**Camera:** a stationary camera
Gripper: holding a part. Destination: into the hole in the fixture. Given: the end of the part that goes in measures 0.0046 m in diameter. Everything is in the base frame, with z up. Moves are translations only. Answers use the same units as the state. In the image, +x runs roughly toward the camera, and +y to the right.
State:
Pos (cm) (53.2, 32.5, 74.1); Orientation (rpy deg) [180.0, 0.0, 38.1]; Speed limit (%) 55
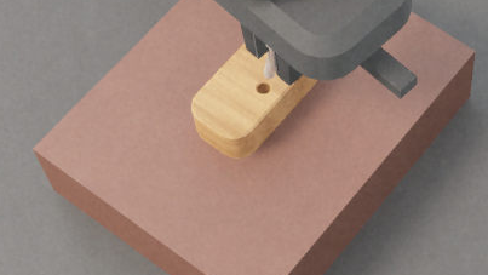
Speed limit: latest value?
55%
